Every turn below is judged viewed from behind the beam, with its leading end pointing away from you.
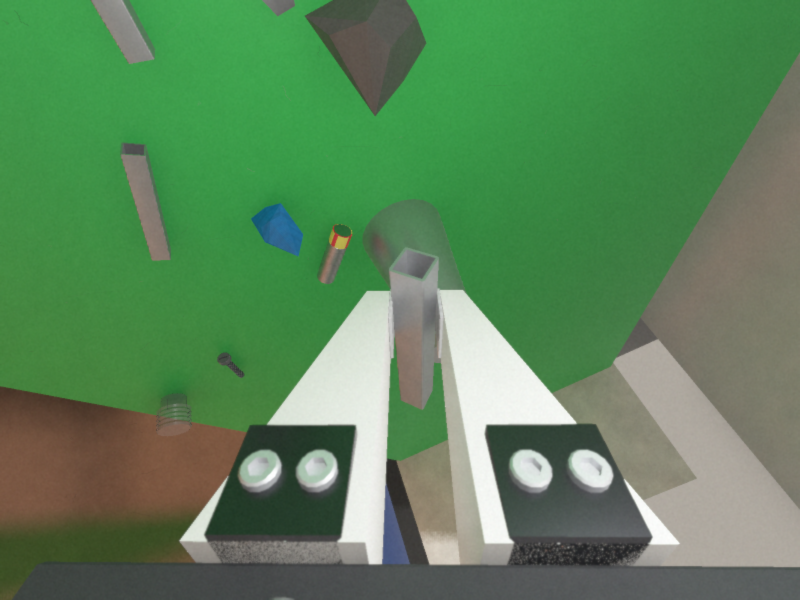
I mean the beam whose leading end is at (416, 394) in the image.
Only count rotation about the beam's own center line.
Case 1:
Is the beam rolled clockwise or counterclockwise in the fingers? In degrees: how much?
26.5° clockwise
